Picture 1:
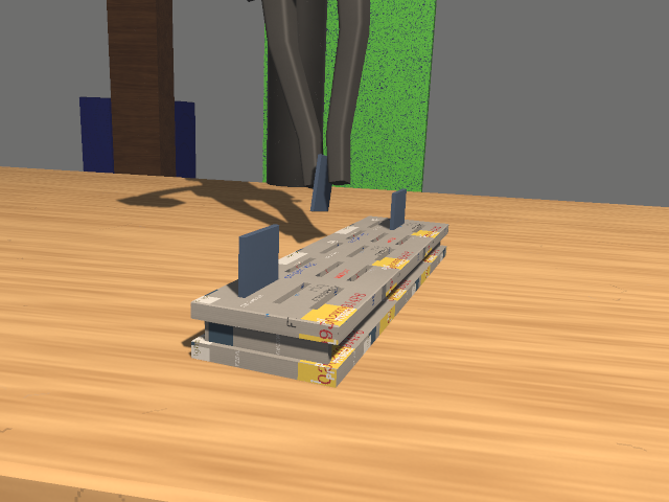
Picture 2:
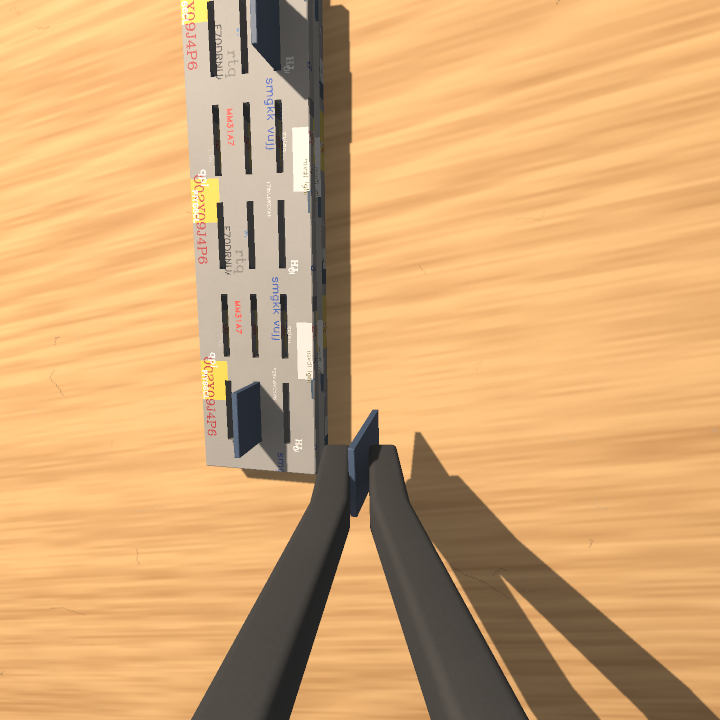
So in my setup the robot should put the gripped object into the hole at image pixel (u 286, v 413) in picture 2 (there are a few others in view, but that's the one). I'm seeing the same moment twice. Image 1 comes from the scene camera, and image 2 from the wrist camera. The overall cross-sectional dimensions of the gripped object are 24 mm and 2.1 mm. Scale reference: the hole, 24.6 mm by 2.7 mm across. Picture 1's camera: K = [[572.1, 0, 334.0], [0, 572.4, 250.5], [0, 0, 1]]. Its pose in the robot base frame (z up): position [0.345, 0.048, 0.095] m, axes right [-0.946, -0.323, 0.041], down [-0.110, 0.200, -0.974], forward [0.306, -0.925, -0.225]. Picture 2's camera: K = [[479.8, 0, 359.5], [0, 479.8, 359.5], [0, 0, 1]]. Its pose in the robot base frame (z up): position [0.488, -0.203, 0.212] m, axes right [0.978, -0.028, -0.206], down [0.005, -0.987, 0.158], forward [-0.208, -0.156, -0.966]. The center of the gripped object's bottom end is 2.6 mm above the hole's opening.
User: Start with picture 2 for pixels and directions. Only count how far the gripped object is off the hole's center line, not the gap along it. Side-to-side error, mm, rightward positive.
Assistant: 36.1 mm
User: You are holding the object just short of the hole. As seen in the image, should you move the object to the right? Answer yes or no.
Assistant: No
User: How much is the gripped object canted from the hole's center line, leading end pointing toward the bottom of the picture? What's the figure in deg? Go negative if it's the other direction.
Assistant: -7
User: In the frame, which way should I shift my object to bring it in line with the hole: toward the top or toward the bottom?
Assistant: top
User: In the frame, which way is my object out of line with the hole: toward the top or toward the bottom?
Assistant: bottom
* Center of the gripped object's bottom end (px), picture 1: (319, 211)
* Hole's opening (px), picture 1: (375, 224)
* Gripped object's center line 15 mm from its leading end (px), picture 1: (323, 185)
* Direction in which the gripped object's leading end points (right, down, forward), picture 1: [-0.14, 0.98, 0.12]
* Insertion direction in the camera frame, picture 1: [-0.04, 0.97, 0.22]
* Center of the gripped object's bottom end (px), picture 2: (376, 439)
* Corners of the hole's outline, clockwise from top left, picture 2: (282, 382), (289, 383), (290, 444), (284, 443)
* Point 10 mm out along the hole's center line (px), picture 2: (277, 420)
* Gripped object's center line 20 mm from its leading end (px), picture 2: (362, 465)
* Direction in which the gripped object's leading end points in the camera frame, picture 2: [0.27, -0.28, 0.92]
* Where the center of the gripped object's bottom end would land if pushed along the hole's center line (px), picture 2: (377, 436)
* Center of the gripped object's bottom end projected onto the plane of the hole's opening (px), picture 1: (319, 215)
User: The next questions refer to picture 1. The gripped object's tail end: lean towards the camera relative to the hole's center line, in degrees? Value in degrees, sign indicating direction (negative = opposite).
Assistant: -6
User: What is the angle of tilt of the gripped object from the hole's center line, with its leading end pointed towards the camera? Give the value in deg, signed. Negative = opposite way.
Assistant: 6
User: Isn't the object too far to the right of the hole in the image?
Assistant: No
